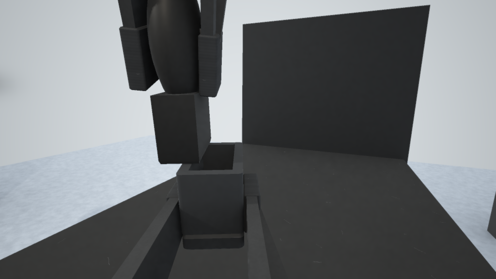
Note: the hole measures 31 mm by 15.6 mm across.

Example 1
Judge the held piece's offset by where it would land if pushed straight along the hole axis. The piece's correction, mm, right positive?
10.8 mm
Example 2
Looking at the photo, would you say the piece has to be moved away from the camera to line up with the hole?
No
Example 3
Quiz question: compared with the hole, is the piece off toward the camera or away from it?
Away from it
